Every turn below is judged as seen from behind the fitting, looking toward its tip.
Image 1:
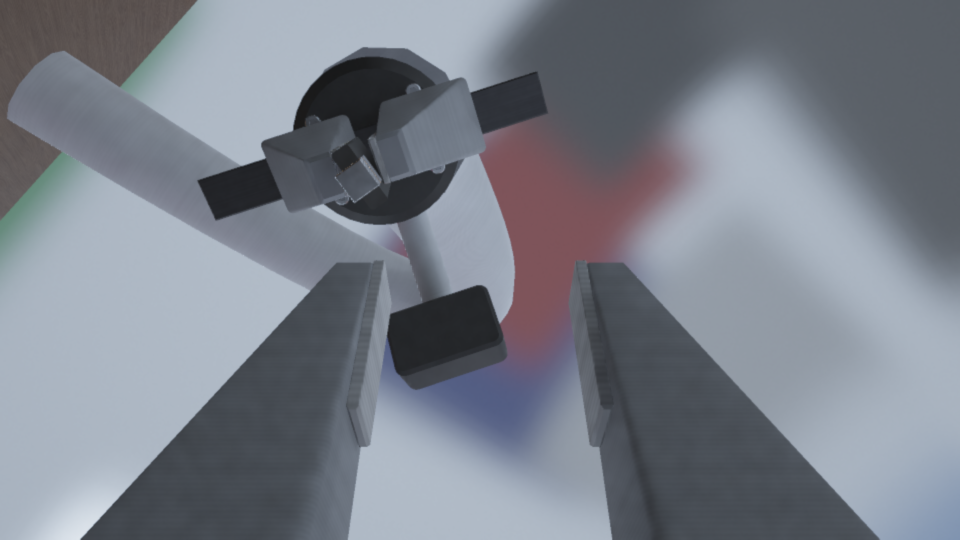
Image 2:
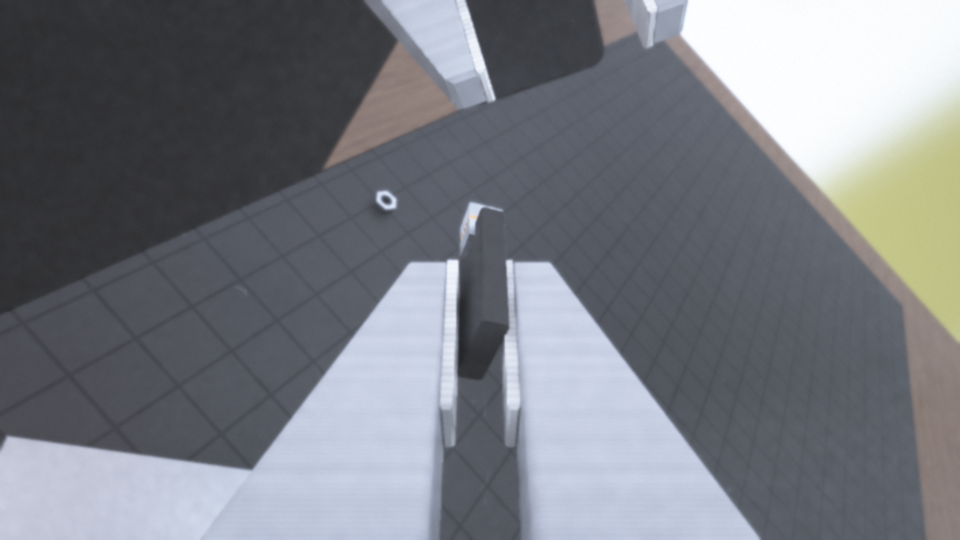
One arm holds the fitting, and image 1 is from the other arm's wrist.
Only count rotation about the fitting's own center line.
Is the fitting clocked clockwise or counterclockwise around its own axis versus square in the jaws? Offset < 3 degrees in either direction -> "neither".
clockwise
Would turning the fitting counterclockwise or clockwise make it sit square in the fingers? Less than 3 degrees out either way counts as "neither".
counterclockwise
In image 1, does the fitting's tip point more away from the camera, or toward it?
toward
